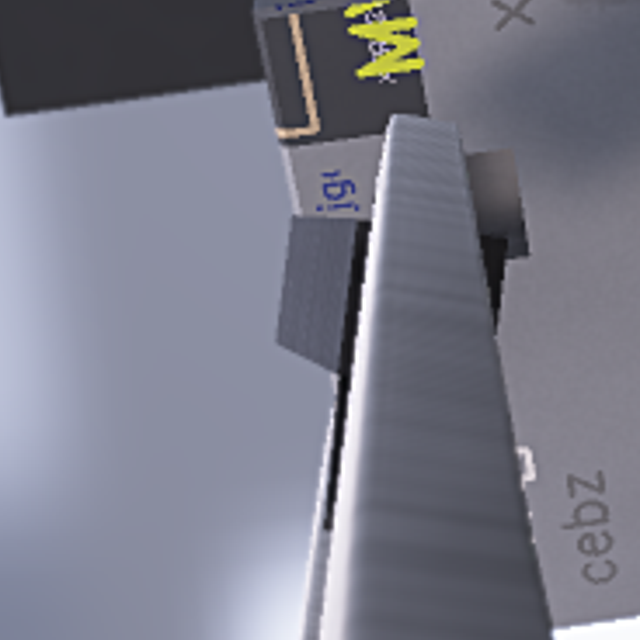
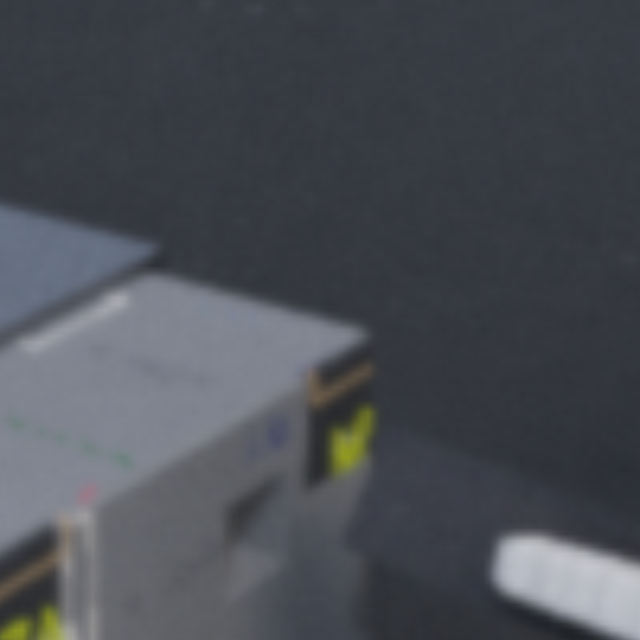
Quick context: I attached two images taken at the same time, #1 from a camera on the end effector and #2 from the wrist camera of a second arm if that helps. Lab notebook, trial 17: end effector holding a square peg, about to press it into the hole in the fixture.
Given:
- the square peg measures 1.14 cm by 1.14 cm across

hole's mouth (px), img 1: (460, 212)
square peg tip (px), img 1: (347, 287)
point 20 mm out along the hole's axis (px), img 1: (467, 314)
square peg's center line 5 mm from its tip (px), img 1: (359, 290)
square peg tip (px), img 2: (364, 483)
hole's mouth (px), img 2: (256, 536)
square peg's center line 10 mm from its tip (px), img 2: (461, 522)
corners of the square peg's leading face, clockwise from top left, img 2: (388, 423), (381, 443), (339, 546), (348, 521)
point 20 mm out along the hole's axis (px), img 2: (424, 597)
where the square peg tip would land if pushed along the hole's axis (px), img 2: (258, 449)
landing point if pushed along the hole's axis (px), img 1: (351, 224)

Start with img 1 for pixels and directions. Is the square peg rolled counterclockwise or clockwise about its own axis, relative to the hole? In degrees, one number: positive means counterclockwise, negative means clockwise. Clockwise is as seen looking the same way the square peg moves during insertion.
-20.0

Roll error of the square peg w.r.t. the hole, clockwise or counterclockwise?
clockwise

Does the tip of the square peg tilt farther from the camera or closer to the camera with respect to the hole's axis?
farther

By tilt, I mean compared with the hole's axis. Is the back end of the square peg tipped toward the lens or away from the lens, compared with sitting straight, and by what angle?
Toward the lens, 25.4°

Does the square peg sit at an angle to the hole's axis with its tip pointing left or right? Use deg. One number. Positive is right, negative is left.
-13.9

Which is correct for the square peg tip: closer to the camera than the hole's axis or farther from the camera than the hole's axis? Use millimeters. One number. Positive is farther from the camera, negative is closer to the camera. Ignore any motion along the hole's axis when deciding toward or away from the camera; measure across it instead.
1.4

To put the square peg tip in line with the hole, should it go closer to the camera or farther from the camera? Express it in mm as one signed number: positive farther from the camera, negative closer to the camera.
-1.4

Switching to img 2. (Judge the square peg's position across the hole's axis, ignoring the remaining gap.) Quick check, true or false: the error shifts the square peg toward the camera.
True
